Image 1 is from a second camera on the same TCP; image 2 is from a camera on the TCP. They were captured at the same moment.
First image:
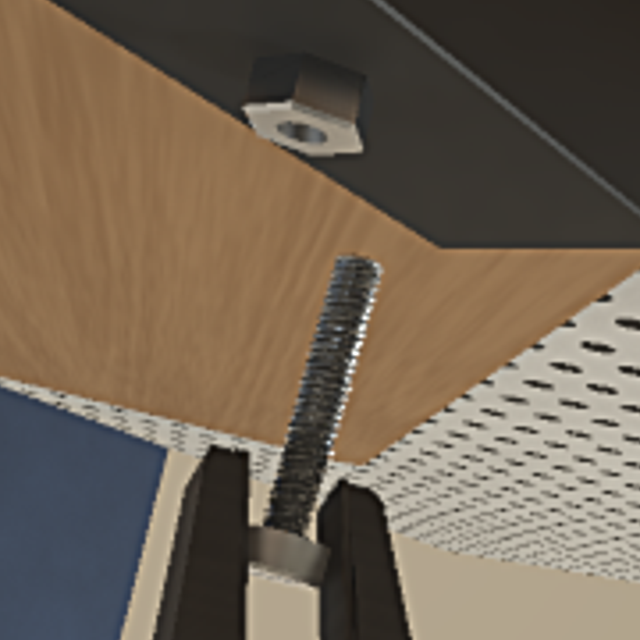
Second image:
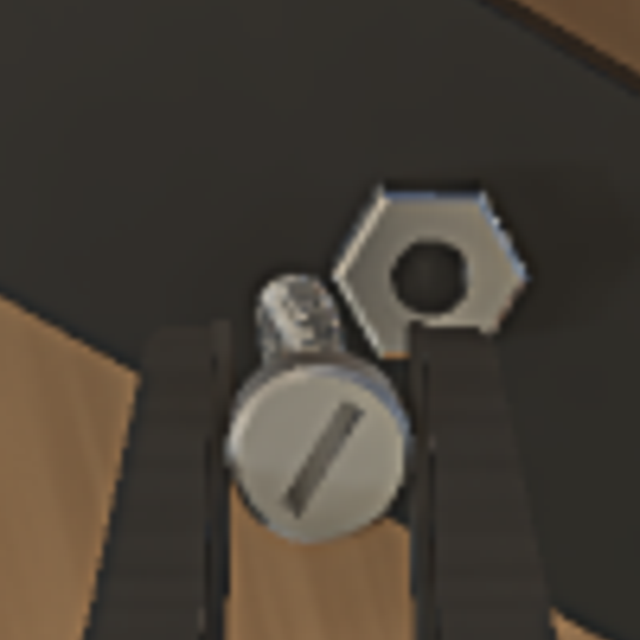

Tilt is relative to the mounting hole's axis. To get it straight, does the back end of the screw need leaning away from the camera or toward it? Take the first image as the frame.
Away from the camera
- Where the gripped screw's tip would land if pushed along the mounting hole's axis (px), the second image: (297, 277)
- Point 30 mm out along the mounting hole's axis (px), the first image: (210, 505)
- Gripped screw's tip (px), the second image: (296, 311)
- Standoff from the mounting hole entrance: 8.5 mm
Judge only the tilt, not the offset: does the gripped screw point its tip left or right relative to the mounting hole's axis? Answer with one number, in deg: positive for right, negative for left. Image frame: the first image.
+2.3
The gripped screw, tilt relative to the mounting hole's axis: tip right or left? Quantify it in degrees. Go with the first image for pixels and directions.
Right, 2.3°
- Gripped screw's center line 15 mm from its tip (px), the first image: (308, 443)
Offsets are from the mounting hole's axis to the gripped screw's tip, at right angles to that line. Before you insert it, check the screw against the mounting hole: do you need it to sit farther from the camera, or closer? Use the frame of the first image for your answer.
Closer
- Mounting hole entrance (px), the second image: (430, 278)
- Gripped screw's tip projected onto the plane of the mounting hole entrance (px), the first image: (383, 161)
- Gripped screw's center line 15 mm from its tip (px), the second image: (309, 389)
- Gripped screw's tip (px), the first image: (359, 262)
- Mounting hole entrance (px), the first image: (302, 133)
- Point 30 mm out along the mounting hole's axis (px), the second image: (459, 420)
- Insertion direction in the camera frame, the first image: [0.23, -0.96, 0.15]
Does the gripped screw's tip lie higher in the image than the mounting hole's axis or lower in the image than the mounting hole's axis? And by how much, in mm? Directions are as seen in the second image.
0.0 mm
